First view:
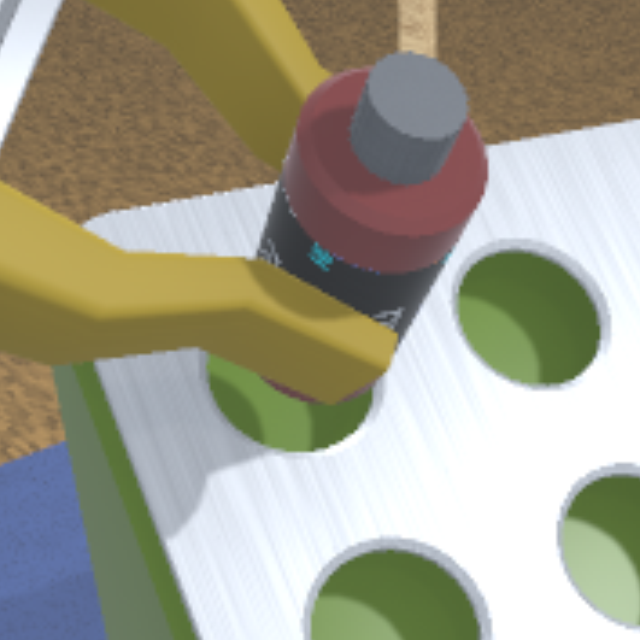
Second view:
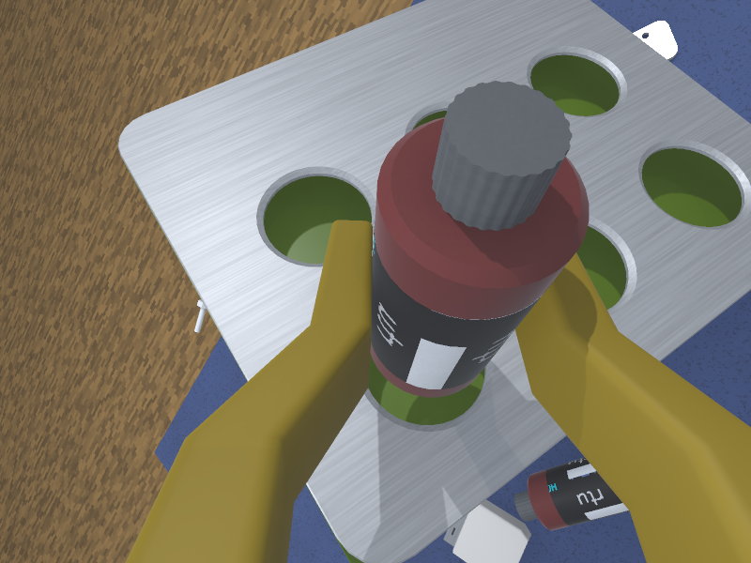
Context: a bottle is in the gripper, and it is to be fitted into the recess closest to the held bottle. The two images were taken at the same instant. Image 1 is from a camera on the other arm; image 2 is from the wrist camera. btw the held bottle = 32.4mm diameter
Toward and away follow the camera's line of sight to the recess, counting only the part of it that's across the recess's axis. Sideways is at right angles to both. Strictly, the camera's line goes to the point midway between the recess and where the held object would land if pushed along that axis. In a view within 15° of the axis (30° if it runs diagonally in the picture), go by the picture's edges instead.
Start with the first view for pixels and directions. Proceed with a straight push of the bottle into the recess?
Yes. It's lined up and straight, so push it straight in.
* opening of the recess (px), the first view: (293, 371)
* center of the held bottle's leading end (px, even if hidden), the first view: (313, 337)
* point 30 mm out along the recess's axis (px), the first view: (322, 303)
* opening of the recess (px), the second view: (424, 360)
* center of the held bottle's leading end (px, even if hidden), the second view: (427, 339)
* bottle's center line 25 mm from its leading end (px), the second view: (441, 301)
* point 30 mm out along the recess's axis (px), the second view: (440, 322)
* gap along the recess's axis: 14.6 mm
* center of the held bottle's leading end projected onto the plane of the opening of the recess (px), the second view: (421, 356)
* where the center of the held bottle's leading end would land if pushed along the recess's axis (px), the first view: (300, 369)
